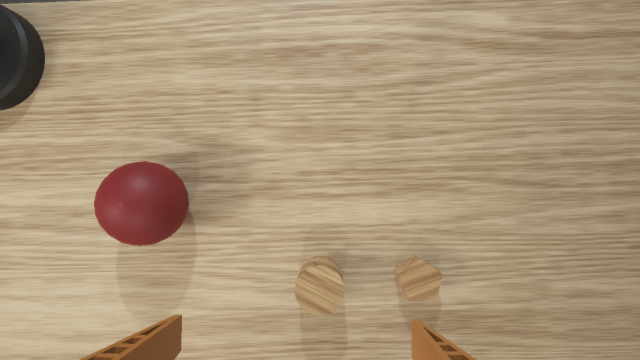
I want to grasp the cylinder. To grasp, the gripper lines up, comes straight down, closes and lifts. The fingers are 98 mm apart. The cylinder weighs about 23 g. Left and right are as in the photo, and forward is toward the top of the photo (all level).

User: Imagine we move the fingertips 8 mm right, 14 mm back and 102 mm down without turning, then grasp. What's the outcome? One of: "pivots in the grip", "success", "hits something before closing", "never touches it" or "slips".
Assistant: never touches it

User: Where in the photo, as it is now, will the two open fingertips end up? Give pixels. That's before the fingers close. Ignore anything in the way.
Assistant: (252, 291) and (387, 294)

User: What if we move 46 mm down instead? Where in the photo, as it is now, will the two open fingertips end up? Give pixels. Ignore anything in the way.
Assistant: (216, 297) and (390, 300)

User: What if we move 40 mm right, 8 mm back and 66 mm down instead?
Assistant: (291, 300) and (450, 303)

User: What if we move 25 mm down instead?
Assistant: (202, 311) and (398, 315)
